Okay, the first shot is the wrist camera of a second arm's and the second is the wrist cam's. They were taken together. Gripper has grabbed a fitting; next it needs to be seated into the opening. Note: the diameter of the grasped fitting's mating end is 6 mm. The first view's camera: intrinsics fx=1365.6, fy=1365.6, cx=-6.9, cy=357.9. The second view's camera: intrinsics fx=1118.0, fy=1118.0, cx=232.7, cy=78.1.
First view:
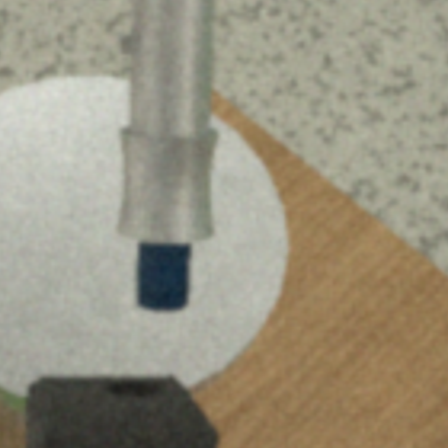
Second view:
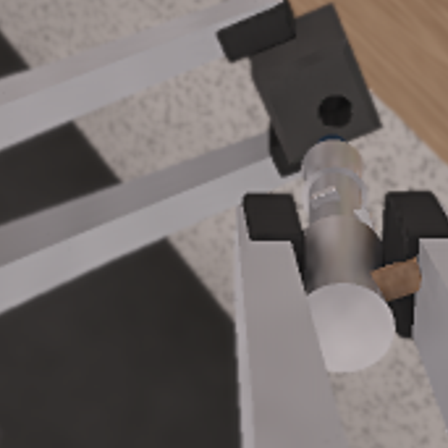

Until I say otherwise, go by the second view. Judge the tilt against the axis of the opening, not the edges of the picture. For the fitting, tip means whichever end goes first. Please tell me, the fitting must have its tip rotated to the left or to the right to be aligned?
To the left.
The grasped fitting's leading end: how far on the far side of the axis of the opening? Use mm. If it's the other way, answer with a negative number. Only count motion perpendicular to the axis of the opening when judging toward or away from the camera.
+2.7
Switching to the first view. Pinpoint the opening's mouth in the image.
[133, 388]
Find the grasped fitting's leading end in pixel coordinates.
[162, 304]
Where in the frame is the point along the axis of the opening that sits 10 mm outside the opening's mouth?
[136, 303]
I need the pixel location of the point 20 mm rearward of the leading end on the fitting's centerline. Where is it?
[169, 125]
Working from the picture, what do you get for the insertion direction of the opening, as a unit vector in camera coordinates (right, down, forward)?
[-0.01, 0.97, 0.26]
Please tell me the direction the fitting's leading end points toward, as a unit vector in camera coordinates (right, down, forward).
[0.00, 0.95, 0.33]
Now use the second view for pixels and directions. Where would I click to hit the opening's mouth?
[335, 111]
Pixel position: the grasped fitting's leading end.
[331, 149]
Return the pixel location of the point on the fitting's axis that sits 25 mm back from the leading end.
[335, 212]
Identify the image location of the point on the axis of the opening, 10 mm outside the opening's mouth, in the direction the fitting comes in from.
[341, 131]
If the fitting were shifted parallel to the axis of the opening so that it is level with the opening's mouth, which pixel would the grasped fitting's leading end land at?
[326, 128]
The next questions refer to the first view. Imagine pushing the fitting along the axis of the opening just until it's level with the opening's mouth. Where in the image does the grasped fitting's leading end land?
[158, 394]
